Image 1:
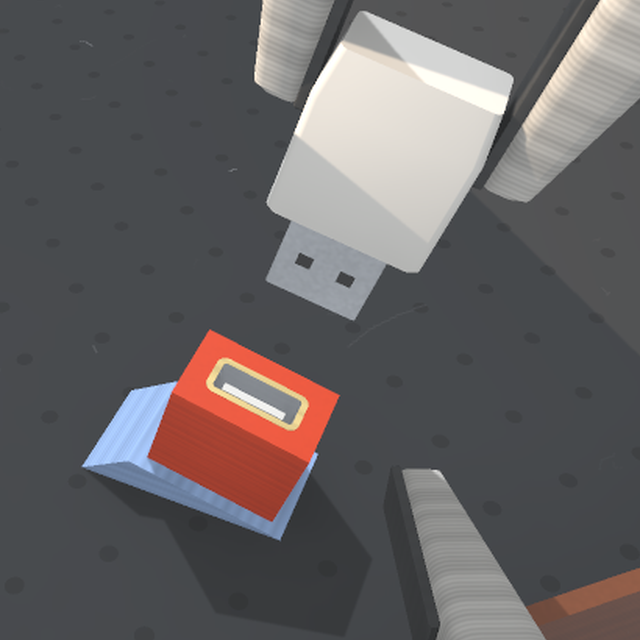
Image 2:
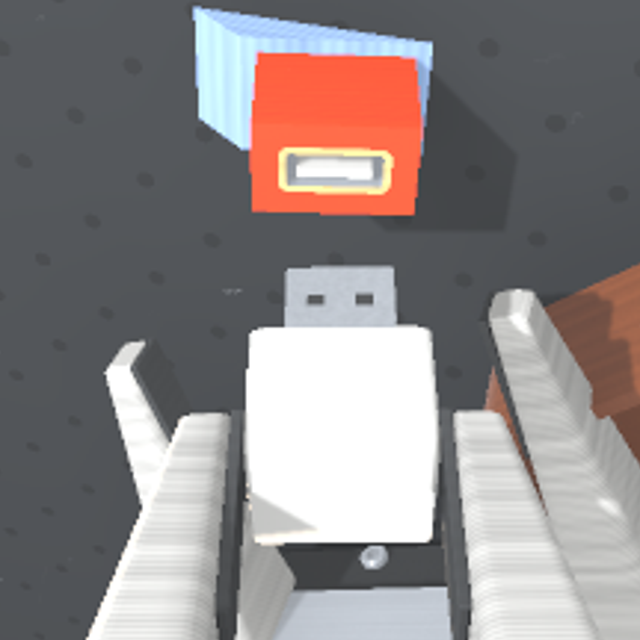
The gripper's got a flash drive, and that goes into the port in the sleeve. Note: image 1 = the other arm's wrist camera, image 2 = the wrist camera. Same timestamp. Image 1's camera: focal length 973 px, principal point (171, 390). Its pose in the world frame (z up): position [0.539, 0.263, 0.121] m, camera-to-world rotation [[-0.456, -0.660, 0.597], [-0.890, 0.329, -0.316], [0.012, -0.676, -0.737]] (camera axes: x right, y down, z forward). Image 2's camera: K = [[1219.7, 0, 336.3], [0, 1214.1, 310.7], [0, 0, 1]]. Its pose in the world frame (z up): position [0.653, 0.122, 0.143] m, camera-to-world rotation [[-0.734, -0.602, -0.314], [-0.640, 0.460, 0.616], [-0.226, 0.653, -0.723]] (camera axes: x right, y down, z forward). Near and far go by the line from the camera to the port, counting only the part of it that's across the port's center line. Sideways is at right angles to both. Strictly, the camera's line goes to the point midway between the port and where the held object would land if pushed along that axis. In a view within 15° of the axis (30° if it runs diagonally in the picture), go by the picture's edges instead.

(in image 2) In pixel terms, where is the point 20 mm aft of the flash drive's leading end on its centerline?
(341, 410)
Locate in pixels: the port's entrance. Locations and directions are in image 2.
(334, 171)
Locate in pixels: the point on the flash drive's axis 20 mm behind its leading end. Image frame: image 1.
(375, 167)
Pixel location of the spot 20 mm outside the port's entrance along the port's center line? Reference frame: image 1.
(303, 300)
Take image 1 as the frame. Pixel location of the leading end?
(313, 290)
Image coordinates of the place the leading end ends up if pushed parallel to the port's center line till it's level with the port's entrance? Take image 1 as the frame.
(262, 393)
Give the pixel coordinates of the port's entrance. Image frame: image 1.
(257, 393)
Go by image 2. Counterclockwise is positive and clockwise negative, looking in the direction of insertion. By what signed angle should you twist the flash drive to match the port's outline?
-2.8°
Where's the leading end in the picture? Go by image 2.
(340, 280)
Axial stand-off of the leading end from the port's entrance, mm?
21.8 mm
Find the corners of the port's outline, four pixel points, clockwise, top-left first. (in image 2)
(285, 153), (384, 156), (382, 188), (285, 185)
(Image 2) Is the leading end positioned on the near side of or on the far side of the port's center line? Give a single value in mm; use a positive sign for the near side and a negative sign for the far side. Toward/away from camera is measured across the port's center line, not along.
0.5
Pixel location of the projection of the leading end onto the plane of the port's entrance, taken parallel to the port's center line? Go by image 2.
(339, 167)
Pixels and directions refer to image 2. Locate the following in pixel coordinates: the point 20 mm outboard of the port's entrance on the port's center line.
(335, 273)
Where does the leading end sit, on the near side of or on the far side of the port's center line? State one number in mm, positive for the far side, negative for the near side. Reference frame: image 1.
0.5
